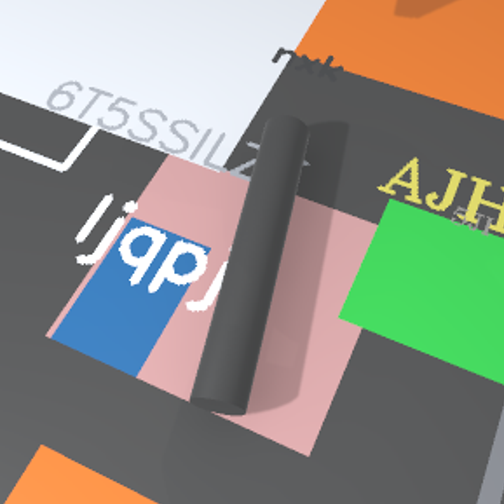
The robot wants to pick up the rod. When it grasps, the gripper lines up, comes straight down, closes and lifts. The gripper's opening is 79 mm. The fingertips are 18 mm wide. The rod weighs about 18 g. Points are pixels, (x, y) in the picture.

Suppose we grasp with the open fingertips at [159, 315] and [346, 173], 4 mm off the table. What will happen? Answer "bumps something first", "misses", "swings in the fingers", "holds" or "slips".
holds
